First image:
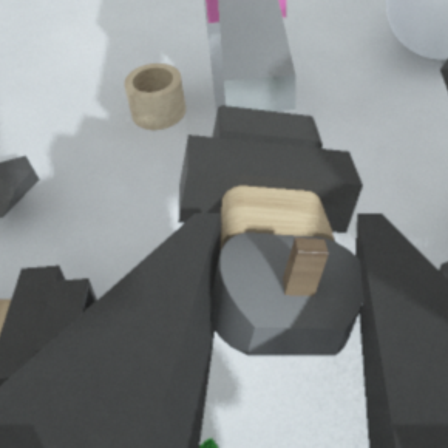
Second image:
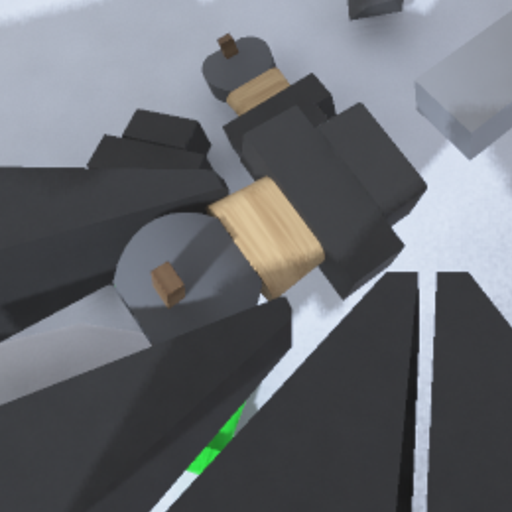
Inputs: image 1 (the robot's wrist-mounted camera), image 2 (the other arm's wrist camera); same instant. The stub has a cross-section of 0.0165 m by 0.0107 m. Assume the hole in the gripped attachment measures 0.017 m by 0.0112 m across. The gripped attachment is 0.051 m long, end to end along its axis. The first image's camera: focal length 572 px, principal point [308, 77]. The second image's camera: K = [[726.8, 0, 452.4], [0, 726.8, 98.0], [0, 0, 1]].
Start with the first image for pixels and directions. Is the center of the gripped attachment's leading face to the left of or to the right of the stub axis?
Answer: left
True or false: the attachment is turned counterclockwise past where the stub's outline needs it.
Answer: False
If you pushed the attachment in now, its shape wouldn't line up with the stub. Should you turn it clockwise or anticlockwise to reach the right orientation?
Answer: Turn it anticlockwise.
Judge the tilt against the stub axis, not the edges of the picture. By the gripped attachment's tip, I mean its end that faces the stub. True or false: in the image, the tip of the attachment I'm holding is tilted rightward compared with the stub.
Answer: False
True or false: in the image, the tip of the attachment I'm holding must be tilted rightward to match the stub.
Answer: True
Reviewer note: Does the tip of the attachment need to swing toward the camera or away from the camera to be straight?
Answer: The tip needs to swing 10° toward the camera.
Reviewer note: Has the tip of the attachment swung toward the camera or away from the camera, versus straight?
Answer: The tip has swung 10° away from the camera.
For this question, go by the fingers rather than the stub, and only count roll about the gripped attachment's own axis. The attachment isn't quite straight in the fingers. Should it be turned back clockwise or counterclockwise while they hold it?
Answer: It should be turned back counterclockwise, 14 degrees.
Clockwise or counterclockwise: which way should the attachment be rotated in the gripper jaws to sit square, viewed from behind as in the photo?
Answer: Counterclockwise
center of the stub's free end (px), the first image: [260, 95]
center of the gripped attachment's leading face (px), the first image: [260, 139]
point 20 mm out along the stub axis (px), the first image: [269, 157]
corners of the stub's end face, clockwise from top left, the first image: [223, 80], [295, 74], [295, 109], [227, 115]
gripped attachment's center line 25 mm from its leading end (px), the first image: [274, 217]
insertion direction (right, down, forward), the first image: [-0.16, -0.61, 0.77]
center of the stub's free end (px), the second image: [442, 120]
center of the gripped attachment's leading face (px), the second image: [385, 158]
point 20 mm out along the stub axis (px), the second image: [362, 180]
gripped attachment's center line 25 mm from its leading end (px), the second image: [276, 230]
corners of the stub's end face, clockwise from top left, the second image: [414, 79], [471, 133], [470, 161], [416, 109]
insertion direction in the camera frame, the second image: [0.74, -0.55, 0.37]
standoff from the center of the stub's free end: 14 mm
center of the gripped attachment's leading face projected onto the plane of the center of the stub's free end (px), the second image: [438, 119]
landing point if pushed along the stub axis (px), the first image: [255, 99]
